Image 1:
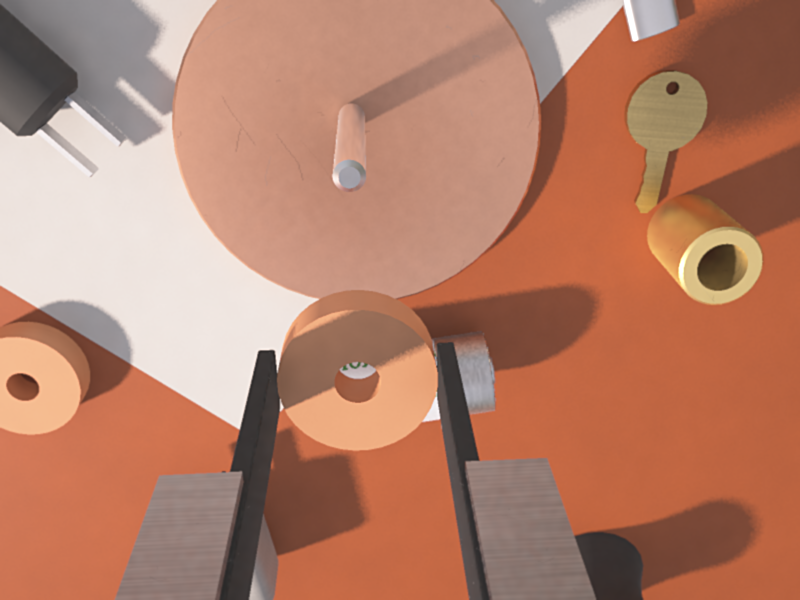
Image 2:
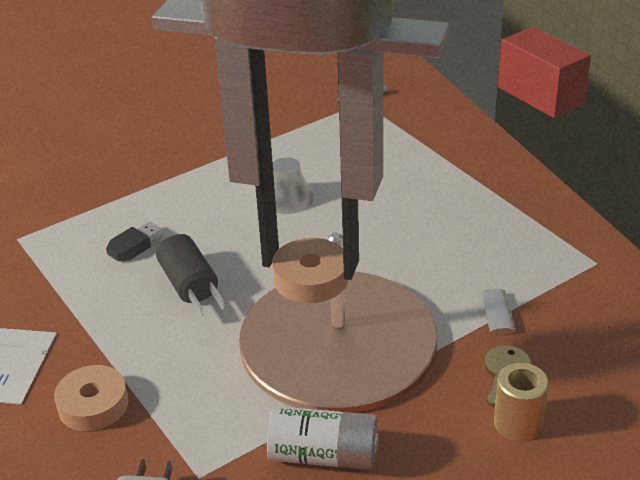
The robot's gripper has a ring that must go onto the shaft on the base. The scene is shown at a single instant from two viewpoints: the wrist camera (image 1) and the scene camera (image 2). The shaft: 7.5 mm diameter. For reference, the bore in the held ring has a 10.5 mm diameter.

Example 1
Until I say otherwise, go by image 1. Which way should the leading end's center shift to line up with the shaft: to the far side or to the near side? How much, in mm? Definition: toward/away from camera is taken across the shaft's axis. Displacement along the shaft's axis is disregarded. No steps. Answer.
near side, 42.6 mm
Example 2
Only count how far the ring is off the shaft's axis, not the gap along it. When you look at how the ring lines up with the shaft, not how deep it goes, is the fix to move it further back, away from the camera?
No
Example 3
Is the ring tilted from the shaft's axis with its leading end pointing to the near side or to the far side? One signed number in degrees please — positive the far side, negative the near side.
1
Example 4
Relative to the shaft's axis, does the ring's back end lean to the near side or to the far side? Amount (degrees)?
near side, 1 degree
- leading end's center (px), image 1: [358, 359]
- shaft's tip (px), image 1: [349, 177]
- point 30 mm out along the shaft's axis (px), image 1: [347, 223]
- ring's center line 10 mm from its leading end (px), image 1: [357, 380]
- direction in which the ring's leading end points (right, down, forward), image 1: [-0.03, -0.40, 0.92]
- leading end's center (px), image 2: [311, 279]
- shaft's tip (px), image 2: [335, 235]
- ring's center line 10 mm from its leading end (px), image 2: [310, 262]
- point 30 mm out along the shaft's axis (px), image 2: [333, 187]
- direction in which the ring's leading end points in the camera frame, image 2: [0.04, 0.80, 0.60]
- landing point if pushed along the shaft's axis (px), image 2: [311, 288]
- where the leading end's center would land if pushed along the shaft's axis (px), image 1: [358, 347]
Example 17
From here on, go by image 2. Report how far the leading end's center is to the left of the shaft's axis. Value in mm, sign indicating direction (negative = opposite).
12.7
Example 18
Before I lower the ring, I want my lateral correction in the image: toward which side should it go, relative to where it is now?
The right.
